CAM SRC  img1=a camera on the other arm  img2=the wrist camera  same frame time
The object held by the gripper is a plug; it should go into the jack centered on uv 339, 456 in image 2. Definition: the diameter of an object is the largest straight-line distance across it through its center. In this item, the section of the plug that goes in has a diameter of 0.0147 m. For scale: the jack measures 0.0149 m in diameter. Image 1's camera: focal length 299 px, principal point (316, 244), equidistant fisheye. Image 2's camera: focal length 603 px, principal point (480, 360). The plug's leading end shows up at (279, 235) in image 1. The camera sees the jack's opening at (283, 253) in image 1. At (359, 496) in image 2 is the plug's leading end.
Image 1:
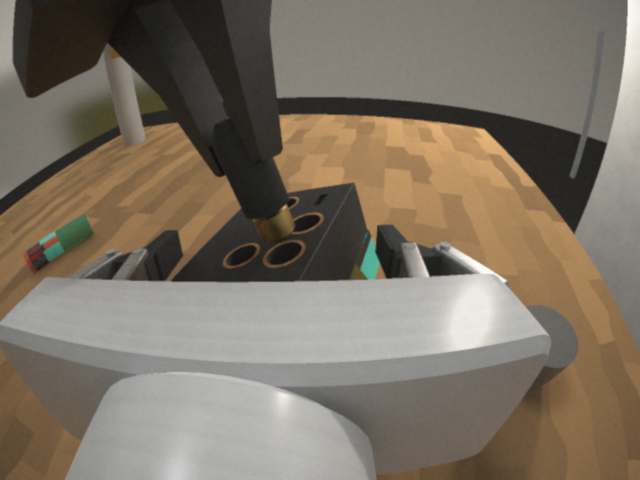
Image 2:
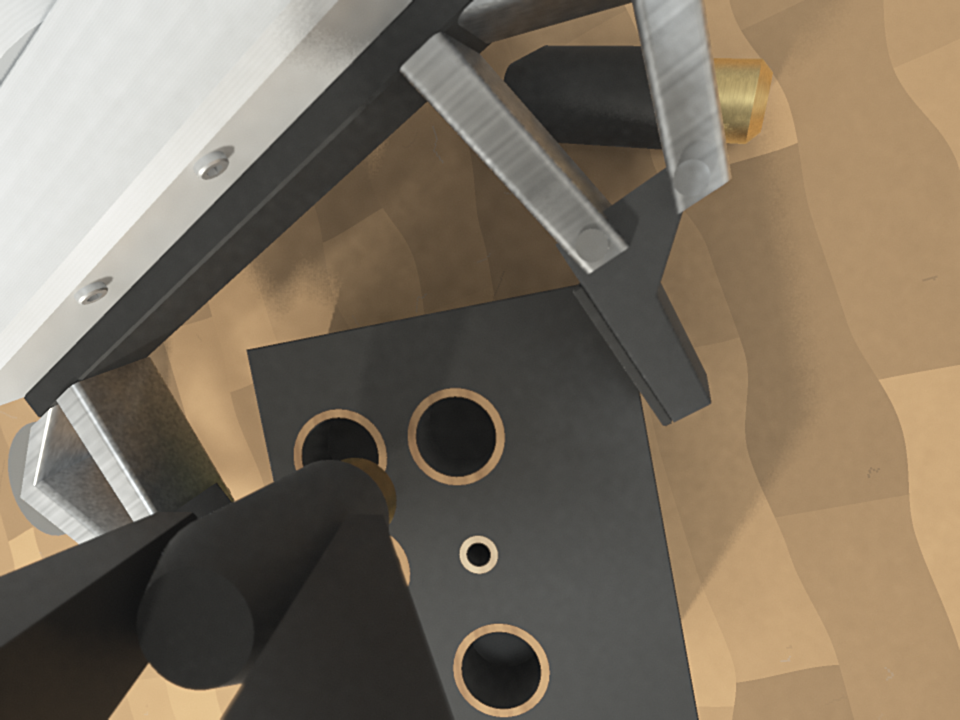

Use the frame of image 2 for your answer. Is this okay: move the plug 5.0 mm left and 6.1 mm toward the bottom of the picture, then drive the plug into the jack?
Not yet. That move goes the wrong way. Move the plug 5.0 mm left and 6.1 mm toward the top of the picture. Then push it straight in.
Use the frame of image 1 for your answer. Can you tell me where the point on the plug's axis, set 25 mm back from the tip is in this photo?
(255, 181)
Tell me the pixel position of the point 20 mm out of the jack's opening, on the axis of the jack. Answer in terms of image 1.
(264, 208)
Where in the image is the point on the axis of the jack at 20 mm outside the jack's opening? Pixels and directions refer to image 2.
(297, 485)
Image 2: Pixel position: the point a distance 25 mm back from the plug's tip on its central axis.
(302, 542)
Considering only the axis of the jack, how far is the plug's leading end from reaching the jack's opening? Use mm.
4.1 mm
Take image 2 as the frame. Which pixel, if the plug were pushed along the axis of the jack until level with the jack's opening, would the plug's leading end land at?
(366, 490)
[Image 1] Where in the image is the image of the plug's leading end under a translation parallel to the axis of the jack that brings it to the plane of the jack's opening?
(283, 243)
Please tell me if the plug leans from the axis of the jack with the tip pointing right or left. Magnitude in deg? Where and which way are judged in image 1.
right, 1°
